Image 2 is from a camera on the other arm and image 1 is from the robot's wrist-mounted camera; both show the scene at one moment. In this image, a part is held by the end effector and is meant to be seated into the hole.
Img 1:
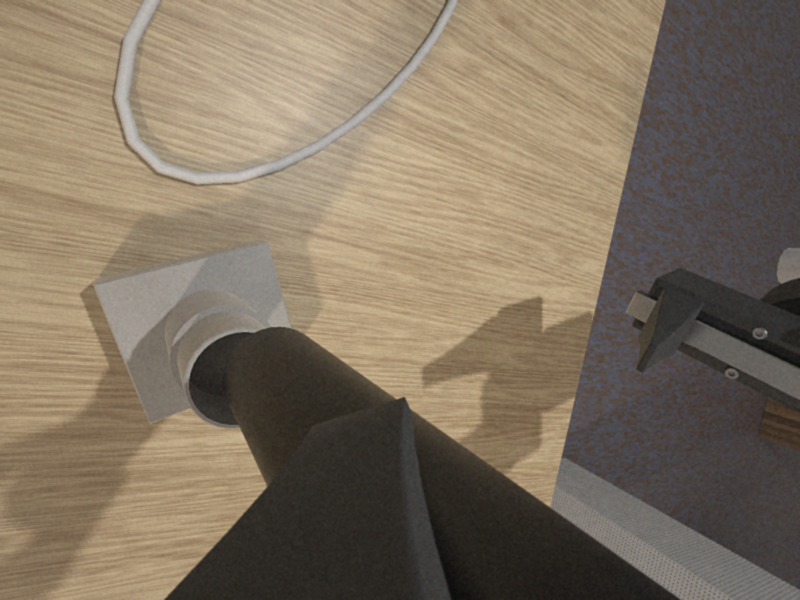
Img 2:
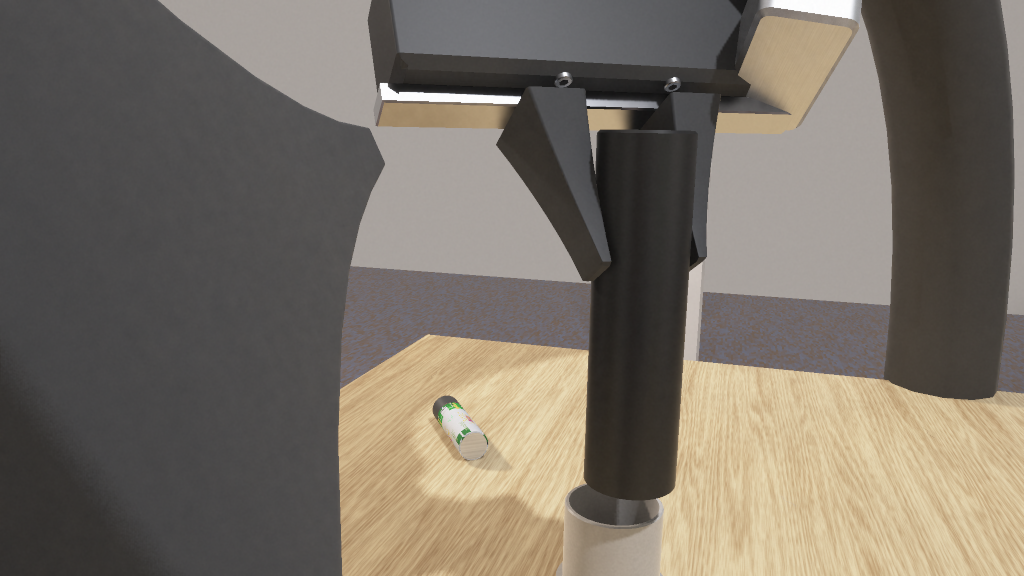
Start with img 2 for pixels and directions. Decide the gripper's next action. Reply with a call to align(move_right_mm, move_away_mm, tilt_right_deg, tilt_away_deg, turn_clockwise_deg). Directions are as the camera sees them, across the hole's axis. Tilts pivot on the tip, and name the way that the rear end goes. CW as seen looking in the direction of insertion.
align(-4.0, 6.2, 0, 0, 0)
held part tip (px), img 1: (275, 375)
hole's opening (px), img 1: (241, 378)
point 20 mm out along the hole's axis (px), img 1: (258, 404)
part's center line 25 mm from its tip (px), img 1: (305, 410)
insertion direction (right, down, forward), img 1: [-0.50, -0.15, 0.85]
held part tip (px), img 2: (629, 478)
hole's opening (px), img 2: (613, 502)
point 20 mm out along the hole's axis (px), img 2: (616, 439)
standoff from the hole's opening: 11.0 mm
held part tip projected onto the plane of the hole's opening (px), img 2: (627, 514)
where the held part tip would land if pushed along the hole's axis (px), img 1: (265, 363)
